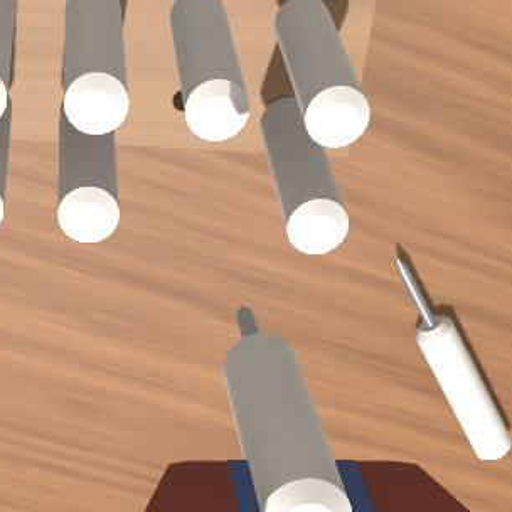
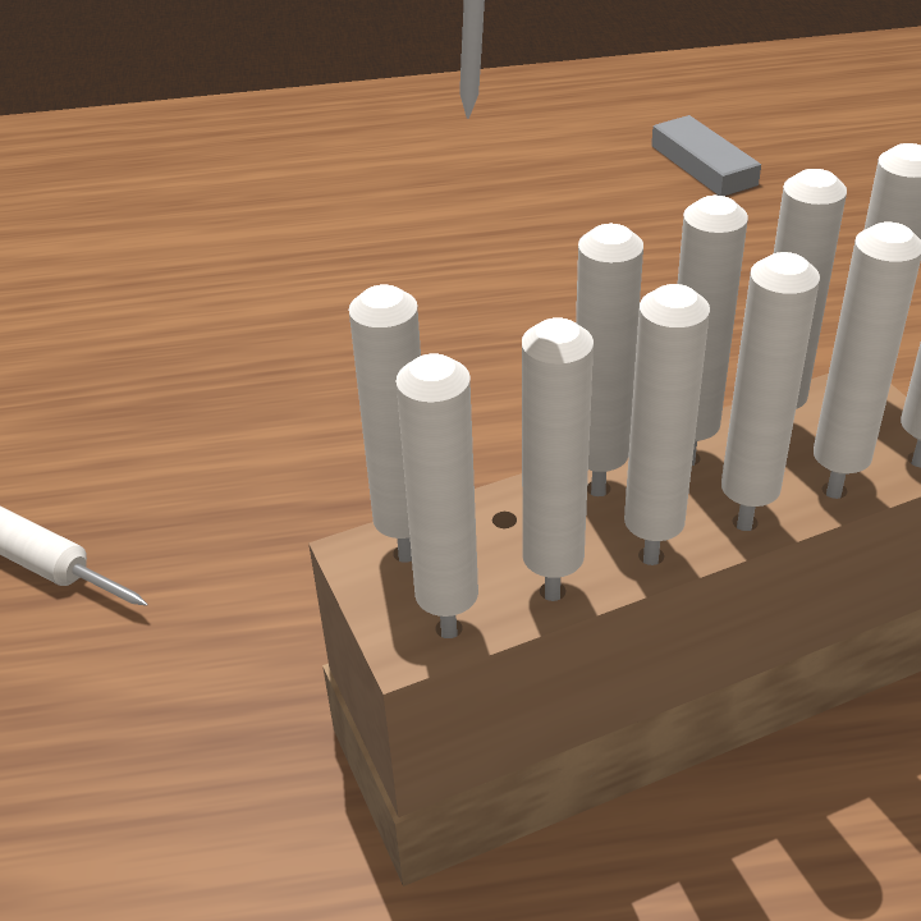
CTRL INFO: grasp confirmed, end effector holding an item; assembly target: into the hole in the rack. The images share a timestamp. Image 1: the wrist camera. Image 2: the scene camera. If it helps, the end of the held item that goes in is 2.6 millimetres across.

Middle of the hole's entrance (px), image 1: [183, 100]
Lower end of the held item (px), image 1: [242, 306]
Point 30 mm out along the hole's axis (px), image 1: [194, 165]
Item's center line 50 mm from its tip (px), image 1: [285, 450]
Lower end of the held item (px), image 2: [467, 117]
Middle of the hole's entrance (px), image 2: [504, 519]
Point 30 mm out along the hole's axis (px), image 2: [502, 388]
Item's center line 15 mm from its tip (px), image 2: [473, 18]
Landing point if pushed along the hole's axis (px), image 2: [481, 523]
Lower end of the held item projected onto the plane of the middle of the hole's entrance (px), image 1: [203, 106]
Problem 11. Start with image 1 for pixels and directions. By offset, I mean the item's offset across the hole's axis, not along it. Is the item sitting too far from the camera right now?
Yes
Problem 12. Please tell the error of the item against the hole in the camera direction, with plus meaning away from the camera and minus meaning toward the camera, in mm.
+2 mm
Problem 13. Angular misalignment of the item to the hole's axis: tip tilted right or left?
Left
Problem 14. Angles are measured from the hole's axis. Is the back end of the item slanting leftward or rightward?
It slants rightward.
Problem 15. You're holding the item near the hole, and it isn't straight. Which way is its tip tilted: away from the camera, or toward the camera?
away
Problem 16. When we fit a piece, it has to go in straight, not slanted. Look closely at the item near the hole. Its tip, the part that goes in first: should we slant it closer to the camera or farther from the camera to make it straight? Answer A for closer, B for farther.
A
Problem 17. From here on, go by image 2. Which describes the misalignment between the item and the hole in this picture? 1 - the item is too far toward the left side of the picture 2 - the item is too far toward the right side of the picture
1
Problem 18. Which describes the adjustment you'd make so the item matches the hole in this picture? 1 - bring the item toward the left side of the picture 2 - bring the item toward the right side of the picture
2
